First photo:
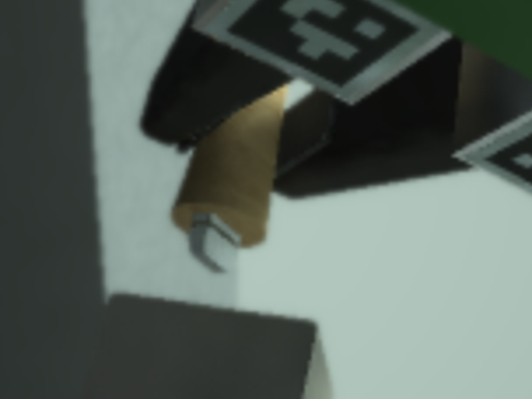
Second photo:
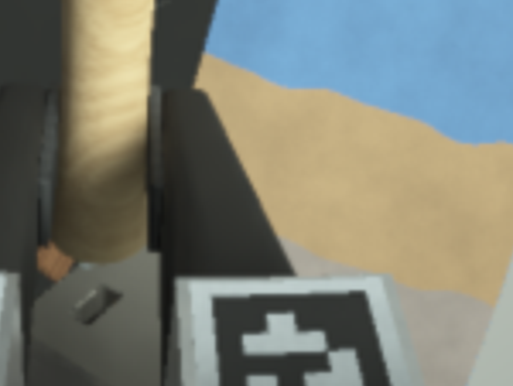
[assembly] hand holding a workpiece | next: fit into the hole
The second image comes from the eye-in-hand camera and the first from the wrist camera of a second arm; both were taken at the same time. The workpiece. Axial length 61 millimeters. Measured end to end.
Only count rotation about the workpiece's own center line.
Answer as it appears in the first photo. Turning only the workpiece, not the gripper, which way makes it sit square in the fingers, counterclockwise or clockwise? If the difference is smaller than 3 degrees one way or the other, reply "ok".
Counterclockwise
